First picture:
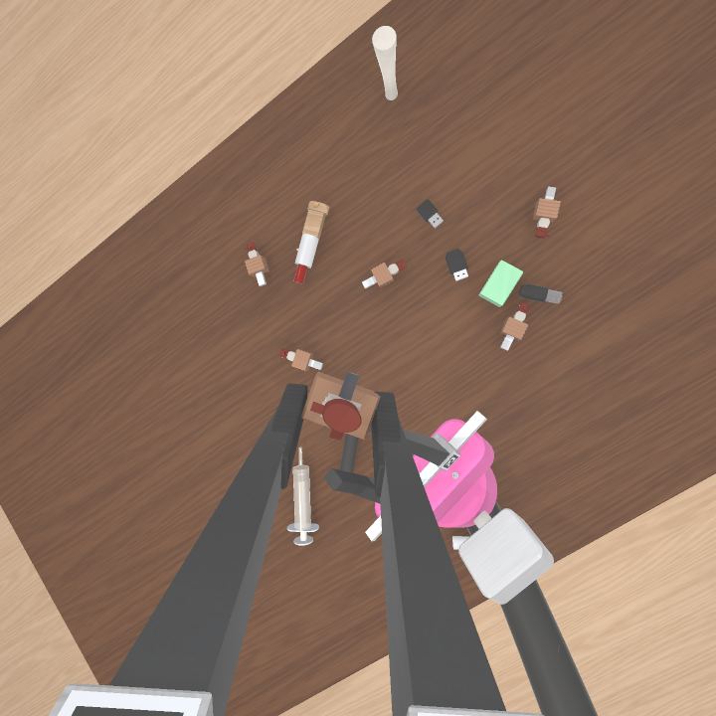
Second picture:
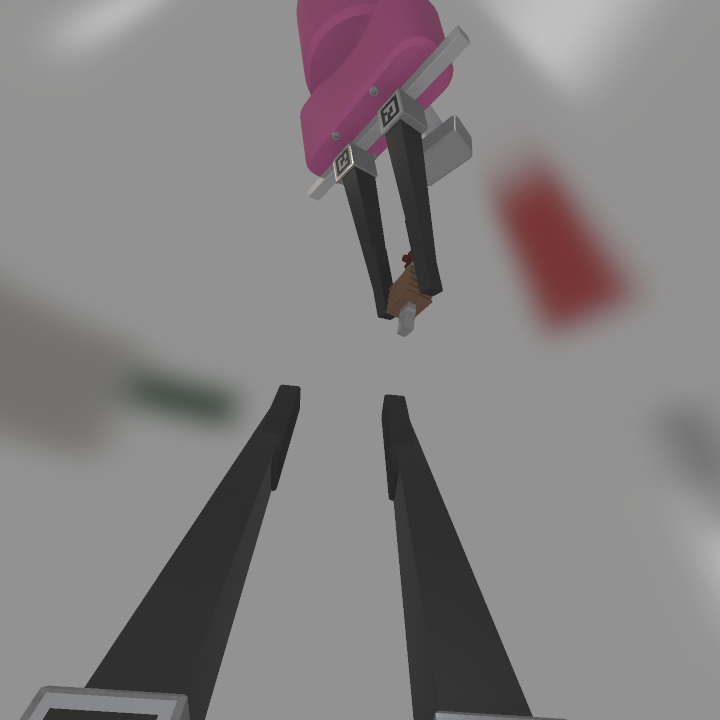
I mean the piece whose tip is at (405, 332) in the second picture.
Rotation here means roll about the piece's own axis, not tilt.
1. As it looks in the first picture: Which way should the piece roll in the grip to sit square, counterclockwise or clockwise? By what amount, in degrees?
14 deg counterclockwise

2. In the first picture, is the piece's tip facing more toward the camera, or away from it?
away

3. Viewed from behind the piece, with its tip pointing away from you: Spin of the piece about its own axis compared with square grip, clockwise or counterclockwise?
clockwise
